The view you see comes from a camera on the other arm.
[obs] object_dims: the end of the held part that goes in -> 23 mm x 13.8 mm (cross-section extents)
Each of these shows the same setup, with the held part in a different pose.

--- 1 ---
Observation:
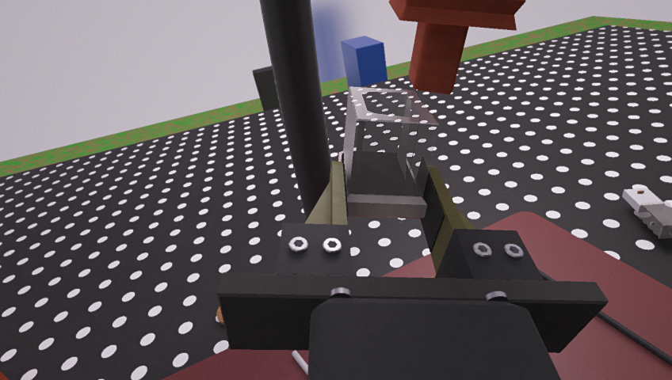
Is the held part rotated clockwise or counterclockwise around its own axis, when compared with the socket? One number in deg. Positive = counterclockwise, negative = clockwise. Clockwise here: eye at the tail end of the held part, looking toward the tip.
-5
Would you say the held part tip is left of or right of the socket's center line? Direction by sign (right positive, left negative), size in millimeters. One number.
12
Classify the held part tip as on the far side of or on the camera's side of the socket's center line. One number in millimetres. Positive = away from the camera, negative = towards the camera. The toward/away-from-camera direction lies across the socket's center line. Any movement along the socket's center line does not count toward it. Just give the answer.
27
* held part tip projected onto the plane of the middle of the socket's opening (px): [427, 86]
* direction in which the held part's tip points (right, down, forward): [-0.07, 0.83, 0.55]

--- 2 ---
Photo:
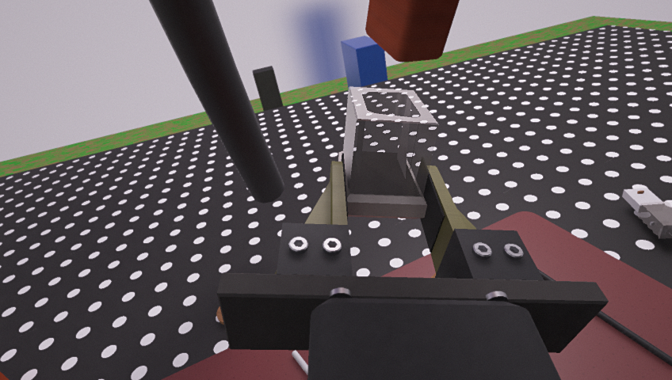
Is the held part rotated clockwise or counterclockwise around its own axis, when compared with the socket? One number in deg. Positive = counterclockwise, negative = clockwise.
26
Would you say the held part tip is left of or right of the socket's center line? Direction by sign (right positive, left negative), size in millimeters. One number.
1
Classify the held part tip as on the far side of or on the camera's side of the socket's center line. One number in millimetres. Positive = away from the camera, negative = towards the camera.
-6
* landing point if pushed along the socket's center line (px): [390, 108]
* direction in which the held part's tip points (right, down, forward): [-0.08, 0.66, 0.75]

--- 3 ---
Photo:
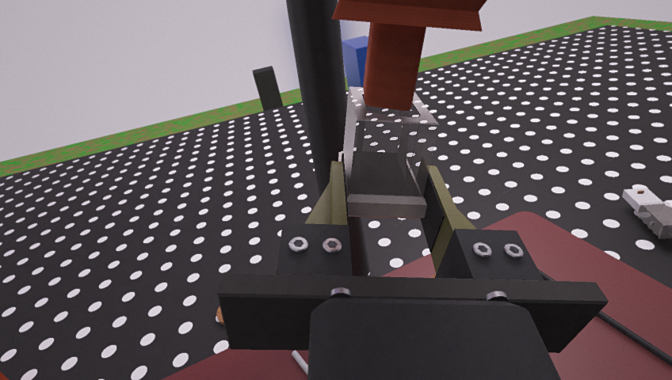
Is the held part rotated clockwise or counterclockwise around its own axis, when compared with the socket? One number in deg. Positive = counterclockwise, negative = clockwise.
-4
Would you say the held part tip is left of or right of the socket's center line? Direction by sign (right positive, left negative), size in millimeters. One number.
-1
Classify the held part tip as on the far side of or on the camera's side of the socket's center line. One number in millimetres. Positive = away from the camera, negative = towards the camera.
-3
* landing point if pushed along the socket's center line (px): [384, 105]
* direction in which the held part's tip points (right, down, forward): [-0.07, 0.85, 0.53]

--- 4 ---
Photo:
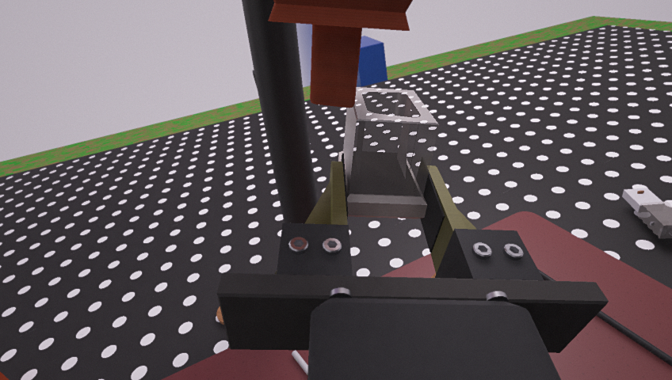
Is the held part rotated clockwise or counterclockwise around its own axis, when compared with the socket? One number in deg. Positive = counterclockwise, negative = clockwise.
0
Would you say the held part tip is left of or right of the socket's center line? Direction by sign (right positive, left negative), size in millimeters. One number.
-19
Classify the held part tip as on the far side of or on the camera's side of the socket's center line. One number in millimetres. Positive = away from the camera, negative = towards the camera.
1
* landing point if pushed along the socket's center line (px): [331, 96]
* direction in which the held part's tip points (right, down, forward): [-0.07, 0.85, 0.52]

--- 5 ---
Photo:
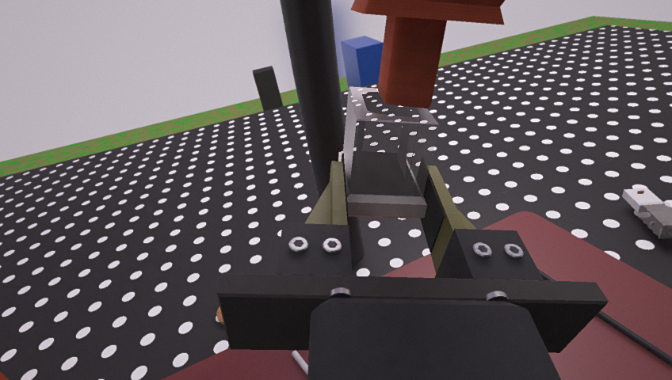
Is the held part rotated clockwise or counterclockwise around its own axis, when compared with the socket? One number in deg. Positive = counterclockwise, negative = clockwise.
-1
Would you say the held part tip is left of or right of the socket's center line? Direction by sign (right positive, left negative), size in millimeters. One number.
4
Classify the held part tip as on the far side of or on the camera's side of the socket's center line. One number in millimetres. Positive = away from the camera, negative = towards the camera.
1
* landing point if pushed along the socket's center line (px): [400, 103]
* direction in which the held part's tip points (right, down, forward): [-0.07, 0.89, 0.45]

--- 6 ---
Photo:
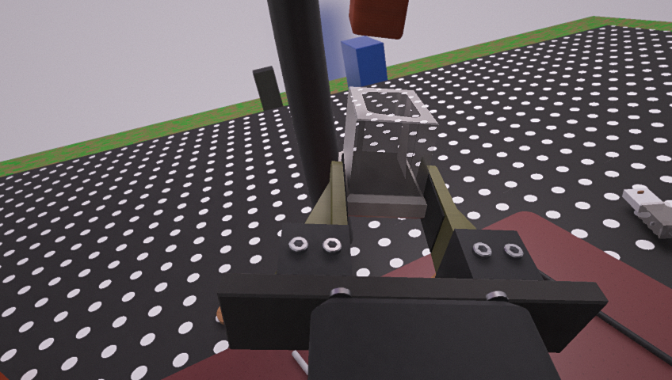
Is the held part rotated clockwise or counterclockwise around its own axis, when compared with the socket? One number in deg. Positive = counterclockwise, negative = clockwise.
0
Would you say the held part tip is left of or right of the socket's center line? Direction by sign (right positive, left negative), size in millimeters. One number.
-8
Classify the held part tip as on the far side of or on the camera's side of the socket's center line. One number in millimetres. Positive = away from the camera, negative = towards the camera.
-1
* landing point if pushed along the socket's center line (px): [364, 101]
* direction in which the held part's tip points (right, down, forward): [-0.08, 0.80, 0.60]

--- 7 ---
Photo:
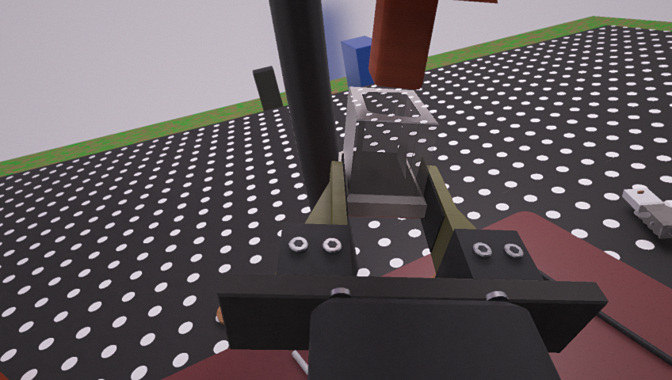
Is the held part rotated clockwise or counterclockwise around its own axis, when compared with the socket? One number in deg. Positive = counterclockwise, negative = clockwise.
0
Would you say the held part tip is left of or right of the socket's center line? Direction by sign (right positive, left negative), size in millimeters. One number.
0
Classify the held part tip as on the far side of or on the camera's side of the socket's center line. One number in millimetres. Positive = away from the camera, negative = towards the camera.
0
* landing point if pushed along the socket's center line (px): [389, 102]
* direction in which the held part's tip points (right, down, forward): [-0.07, 0.85, 0.52]

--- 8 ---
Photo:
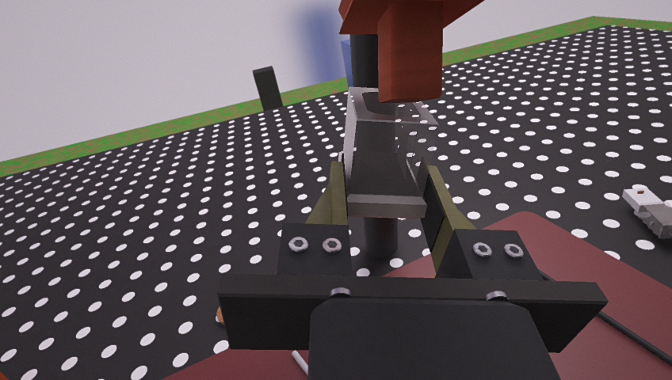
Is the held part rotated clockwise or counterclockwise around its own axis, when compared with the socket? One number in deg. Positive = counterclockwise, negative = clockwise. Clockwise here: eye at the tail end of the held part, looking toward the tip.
3
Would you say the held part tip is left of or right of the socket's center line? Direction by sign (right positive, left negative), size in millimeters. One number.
5
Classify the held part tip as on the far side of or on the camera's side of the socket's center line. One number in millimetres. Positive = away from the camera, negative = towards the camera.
-8
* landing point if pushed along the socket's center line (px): [404, 113]
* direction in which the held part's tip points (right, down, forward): [0.03, 0.98, 0.17]
